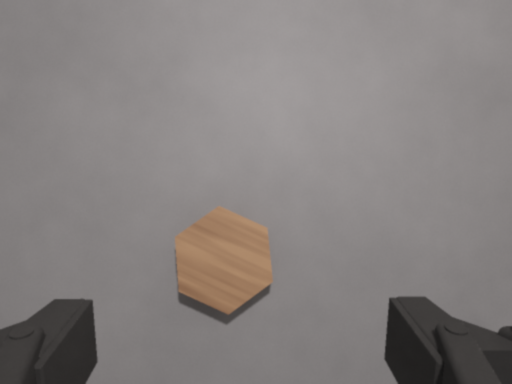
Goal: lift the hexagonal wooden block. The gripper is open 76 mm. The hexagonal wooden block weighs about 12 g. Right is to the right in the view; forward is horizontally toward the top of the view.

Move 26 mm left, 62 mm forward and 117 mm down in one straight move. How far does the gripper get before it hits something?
About 114 mm

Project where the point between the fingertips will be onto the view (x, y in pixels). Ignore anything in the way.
(196, 175)

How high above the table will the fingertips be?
-16 mm

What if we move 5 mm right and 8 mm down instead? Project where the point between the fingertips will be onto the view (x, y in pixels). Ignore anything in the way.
(261, 323)

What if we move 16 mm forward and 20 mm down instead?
(242, 266)

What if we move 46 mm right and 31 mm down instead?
(378, 311)

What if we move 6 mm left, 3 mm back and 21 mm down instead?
(224, 326)

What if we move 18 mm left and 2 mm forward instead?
(172, 320)

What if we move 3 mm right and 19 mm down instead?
(253, 317)

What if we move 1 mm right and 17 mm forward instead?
(245, 263)
